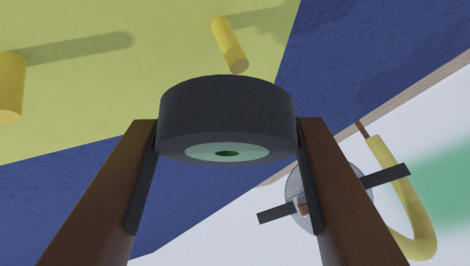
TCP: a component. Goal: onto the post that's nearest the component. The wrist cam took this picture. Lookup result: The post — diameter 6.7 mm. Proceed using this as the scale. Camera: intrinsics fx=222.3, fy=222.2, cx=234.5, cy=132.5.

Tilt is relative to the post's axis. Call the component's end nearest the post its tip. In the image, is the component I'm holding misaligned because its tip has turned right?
Yes
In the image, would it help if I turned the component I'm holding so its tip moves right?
No
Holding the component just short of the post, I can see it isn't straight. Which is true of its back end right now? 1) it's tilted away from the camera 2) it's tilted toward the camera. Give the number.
1
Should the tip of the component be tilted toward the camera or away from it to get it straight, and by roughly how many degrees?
Away from the camera, 4°
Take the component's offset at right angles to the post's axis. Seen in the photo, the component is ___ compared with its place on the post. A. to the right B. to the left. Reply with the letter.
B
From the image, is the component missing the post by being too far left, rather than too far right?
Yes
